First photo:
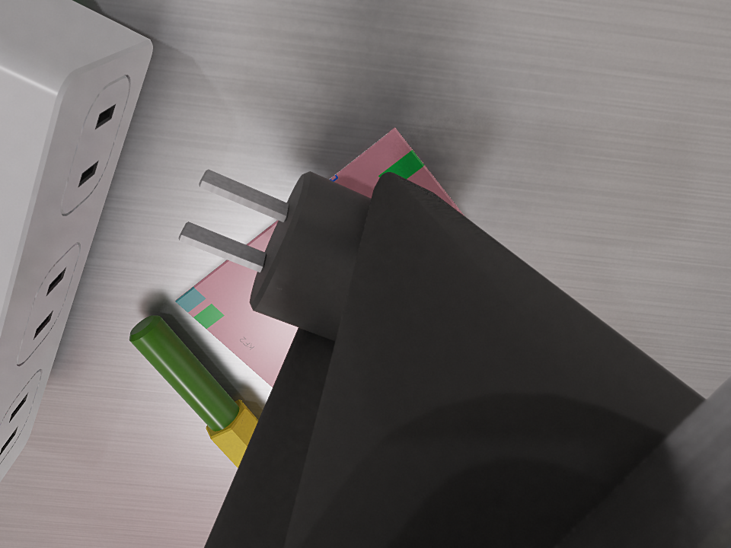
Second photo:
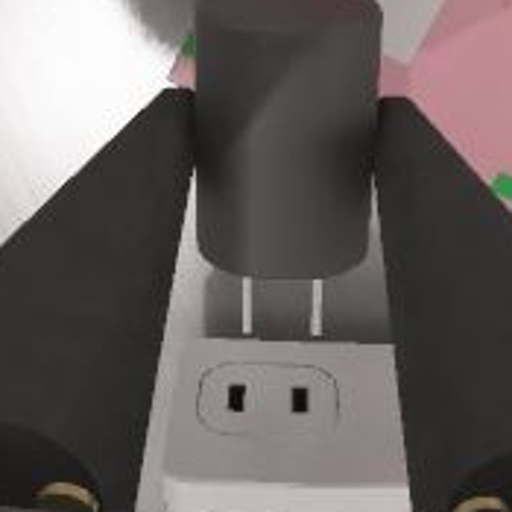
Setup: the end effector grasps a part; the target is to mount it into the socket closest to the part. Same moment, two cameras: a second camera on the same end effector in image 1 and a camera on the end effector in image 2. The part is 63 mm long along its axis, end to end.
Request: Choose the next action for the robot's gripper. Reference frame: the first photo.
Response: Tilt the part's tail end 2 degrees nearer to the camera, pivoting on its leading end. Shift the part 3 mm toward the top of the picture and 1 mm further from the camera. Then push it straight in.

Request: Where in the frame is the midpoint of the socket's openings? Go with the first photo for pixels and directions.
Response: (96, 145)

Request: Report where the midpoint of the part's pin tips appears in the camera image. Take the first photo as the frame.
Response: (192, 204)

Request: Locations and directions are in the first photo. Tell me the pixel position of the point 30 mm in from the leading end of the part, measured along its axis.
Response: (328, 260)

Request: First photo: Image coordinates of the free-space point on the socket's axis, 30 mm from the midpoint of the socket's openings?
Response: (241, 211)

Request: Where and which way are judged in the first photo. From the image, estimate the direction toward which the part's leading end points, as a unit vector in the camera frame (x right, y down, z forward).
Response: [-0.89, -0.37, -0.25]

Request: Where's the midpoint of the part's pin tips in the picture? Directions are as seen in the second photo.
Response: (281, 325)

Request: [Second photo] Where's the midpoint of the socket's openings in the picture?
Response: (268, 398)

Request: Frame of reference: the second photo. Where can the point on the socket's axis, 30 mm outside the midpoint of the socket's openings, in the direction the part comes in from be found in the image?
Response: (270, 278)

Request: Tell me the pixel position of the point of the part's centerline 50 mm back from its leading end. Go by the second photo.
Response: (286, 75)

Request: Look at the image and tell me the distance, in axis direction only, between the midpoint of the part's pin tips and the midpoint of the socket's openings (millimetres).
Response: 21 mm

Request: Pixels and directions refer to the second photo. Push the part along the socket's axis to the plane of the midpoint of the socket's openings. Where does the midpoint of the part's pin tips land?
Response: (279, 406)

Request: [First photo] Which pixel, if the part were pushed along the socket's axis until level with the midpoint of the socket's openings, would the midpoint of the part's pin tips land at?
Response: (89, 158)
